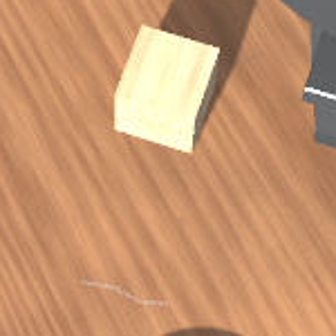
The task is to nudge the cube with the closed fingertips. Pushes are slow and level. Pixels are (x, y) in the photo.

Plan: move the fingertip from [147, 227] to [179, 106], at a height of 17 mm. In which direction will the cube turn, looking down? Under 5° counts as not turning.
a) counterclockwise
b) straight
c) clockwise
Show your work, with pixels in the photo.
In the photo, it goes mostly up.
The center of mass is at [166, 89]. Projected to the push's height, it's at [167, 81].
The push's line passes right of the center of mass.
Pushing up, right of the center of mass, turns it counterclockwise.
Answer: a
